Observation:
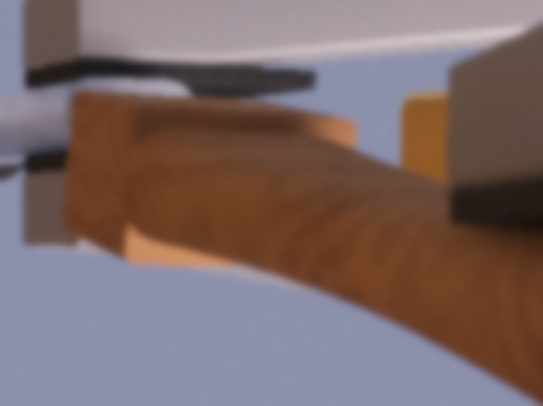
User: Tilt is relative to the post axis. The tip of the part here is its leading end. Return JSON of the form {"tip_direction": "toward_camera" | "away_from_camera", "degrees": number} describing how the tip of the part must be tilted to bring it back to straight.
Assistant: {"tip_direction": "toward_camera", "degrees": 2}
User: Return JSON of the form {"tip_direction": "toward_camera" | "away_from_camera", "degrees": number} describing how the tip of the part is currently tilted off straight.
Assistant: {"tip_direction": "away_from_camera", "degrees": 2}
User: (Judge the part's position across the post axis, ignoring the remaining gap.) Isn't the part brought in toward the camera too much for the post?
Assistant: Yes
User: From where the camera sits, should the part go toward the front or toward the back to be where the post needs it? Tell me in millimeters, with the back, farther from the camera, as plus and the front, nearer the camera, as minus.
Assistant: +0.9 mm
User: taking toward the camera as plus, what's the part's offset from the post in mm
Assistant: +0.9 mm
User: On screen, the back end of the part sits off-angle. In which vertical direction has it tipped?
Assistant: Down
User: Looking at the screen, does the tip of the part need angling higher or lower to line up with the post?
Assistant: Lower
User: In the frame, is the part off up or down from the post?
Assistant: down
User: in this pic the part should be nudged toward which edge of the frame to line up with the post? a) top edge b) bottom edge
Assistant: a
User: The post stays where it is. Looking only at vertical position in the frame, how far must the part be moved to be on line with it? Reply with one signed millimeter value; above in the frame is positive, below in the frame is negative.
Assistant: +6.2 mm
